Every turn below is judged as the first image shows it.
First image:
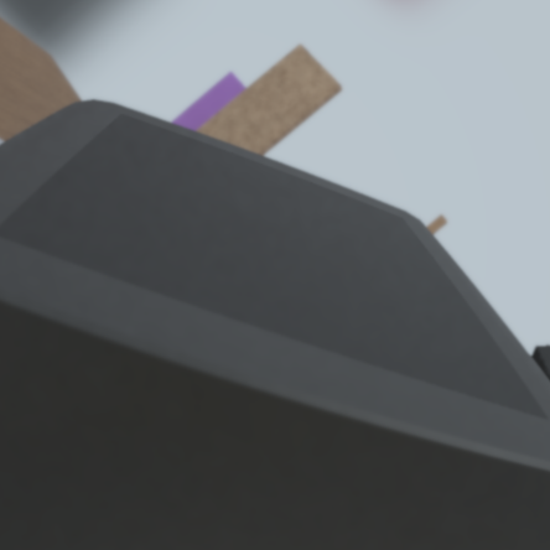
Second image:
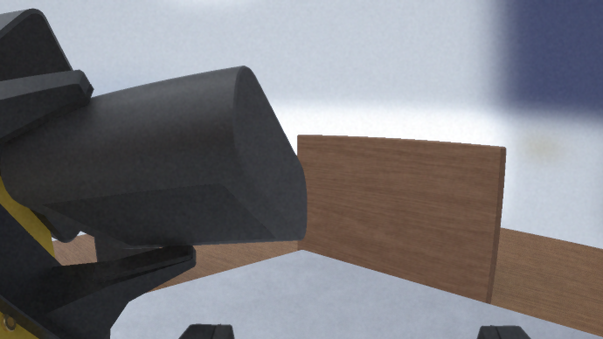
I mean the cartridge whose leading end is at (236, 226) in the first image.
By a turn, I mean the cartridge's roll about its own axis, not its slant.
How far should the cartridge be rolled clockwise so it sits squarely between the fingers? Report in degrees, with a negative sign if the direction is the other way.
-20
